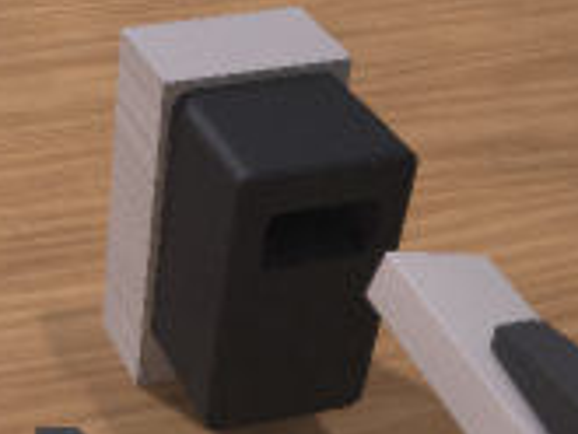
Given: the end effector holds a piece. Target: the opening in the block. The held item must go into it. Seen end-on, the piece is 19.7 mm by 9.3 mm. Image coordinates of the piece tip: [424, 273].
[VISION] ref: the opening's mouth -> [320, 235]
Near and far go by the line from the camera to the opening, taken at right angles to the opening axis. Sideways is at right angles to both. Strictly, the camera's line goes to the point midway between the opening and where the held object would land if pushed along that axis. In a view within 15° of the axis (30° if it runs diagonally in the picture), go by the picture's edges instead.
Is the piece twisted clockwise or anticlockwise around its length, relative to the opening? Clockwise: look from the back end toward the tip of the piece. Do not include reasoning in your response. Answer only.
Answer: Clockwise
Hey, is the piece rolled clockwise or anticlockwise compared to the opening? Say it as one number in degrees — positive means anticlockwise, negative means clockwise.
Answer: -12
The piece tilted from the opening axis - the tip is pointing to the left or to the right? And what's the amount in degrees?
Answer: Right, 3 degrees
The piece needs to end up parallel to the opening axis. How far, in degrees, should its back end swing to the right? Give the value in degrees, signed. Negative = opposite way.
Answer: 3
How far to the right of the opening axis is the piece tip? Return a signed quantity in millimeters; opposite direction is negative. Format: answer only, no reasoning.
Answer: 9.2
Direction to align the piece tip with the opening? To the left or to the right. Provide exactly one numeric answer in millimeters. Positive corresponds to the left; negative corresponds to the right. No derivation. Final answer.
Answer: 9.2
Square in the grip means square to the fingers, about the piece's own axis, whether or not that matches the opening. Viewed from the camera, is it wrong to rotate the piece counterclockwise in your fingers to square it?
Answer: No
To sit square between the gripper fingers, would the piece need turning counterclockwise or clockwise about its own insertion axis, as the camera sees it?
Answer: Counterclockwise
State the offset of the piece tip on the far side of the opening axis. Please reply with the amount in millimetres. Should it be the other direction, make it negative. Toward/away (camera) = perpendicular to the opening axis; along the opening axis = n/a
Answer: -6.2
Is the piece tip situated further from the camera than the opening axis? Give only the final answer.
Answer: No
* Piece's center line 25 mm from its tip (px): [501, 371]
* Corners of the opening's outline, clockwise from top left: [267, 215], [383, 197], [370, 254], [258, 273]
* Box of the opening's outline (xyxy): [258, 197, 383, 273]
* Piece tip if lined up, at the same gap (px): [395, 326]
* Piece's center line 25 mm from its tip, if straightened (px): [506, 364]
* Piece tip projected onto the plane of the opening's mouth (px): [344, 184]
